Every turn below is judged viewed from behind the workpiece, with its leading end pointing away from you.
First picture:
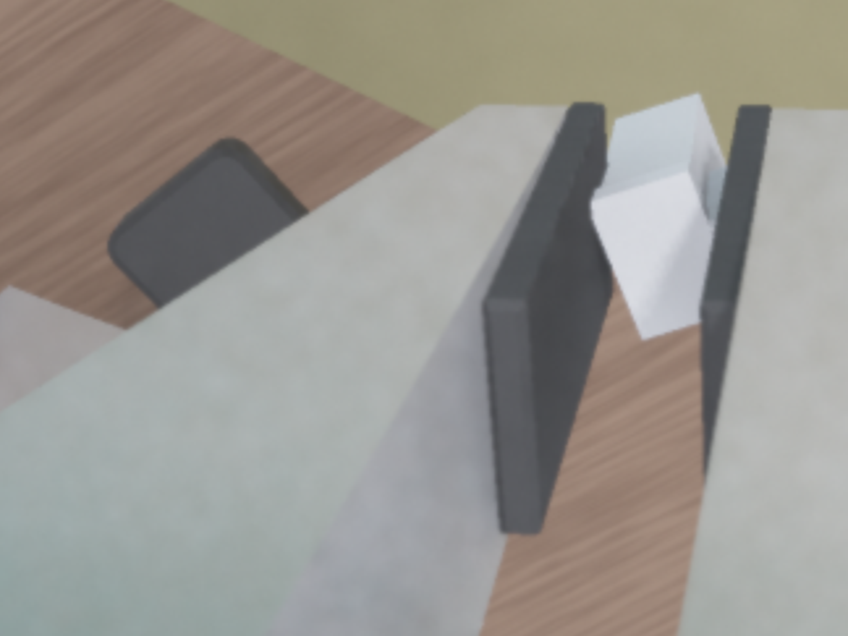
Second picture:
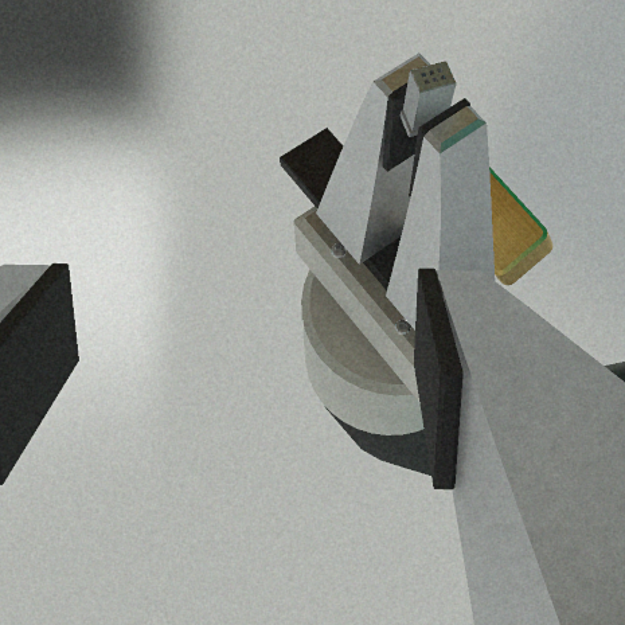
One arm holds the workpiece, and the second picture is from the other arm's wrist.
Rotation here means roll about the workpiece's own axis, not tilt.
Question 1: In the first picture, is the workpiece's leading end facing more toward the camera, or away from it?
away
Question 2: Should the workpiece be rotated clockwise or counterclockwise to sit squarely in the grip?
clockwise
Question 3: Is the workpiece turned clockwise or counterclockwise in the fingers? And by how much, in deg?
18 degrees counterclockwise
